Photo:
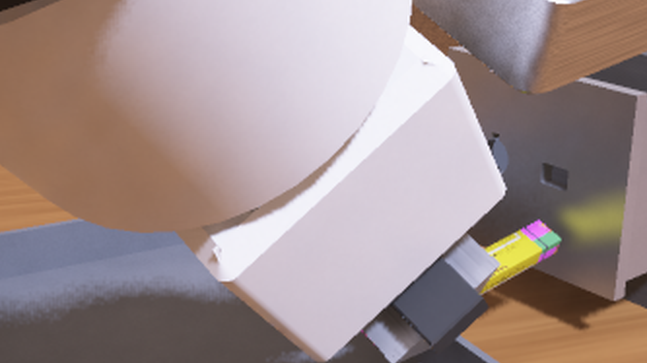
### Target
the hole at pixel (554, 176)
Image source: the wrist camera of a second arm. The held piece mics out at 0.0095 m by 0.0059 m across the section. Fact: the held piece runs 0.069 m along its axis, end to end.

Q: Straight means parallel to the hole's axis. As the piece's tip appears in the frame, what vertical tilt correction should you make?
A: Tip tilted down
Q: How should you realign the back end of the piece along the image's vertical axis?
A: Tilt it up
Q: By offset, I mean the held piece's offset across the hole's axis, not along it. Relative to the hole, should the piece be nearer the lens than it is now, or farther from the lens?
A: Nearer
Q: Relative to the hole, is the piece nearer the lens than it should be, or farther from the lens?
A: Farther
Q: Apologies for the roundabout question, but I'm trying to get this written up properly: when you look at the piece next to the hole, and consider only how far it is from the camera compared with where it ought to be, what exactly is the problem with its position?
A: It's too far from the camera
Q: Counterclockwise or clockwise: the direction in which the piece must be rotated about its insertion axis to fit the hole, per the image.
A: counterclockwise
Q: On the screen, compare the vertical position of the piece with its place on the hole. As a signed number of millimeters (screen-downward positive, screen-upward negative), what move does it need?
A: -15.8 mm
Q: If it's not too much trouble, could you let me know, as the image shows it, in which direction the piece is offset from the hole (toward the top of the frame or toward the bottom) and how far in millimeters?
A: Toward the bottom of the frame, 15.8 mm
